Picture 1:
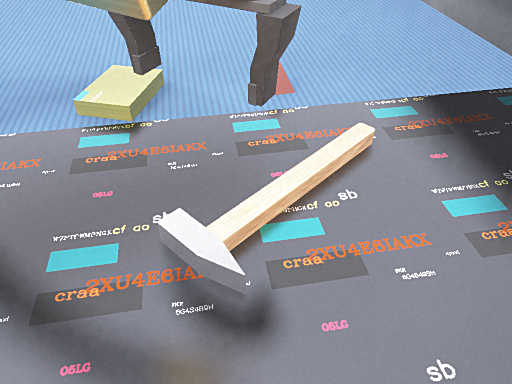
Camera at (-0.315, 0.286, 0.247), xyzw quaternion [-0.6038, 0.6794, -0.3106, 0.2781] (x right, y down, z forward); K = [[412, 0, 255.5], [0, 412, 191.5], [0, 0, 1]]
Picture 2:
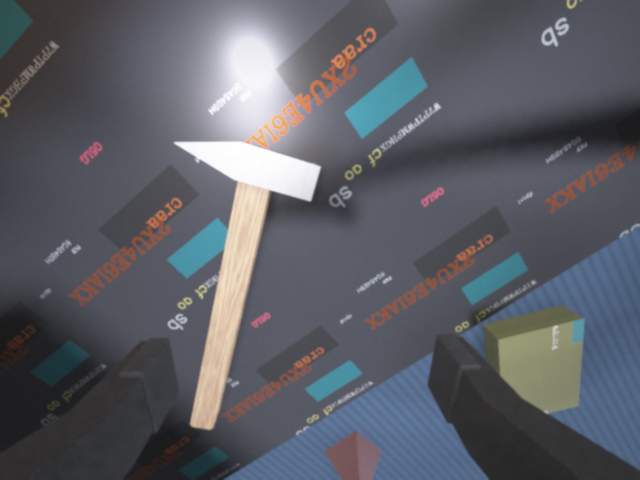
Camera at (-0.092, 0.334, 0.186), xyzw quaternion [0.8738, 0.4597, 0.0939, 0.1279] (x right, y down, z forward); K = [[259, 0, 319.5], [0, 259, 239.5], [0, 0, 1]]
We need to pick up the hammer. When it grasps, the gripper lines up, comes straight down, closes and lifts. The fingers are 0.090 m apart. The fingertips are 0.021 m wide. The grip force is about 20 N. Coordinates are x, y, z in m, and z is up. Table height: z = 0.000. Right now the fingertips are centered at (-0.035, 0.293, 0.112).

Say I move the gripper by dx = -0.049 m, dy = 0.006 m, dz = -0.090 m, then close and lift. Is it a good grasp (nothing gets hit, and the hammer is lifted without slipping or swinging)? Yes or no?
No
